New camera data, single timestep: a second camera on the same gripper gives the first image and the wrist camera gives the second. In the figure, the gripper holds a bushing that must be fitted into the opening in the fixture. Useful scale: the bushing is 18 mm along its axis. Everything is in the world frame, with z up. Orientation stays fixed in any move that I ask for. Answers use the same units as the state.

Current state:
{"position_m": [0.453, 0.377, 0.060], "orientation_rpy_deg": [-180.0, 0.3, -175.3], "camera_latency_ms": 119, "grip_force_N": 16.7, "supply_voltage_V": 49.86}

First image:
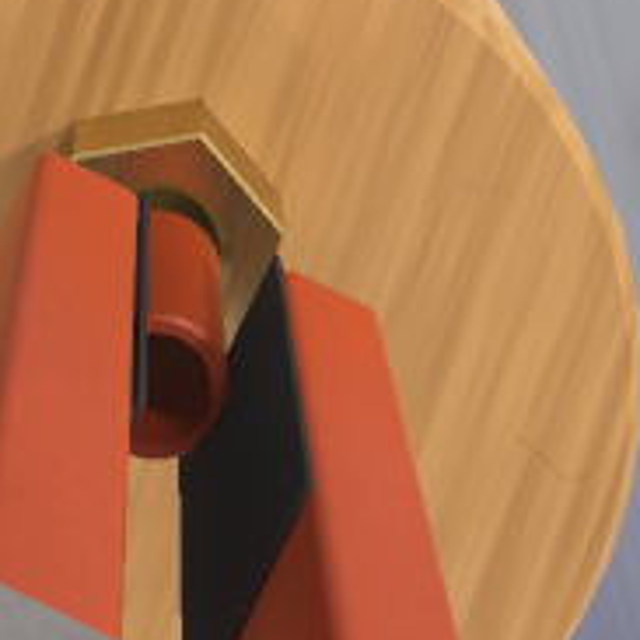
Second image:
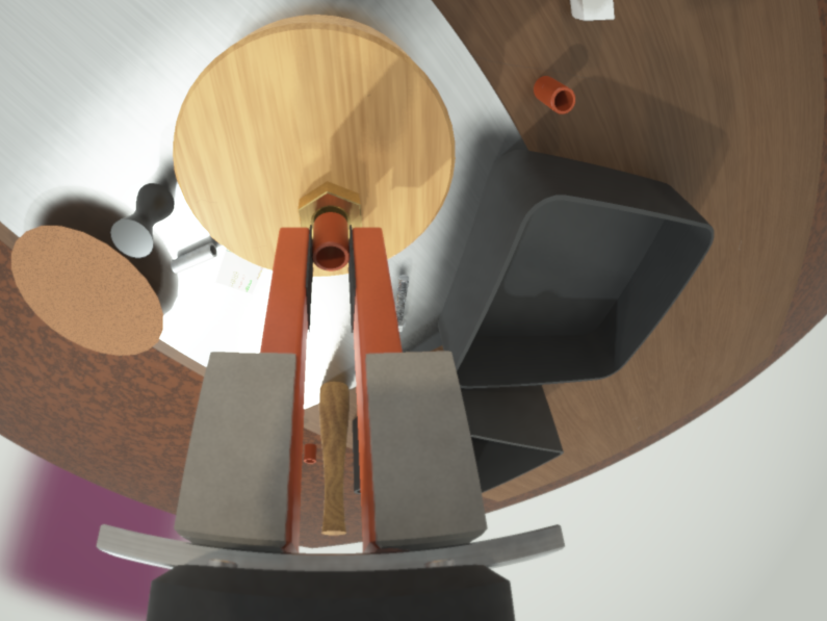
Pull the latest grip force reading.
16.7 N
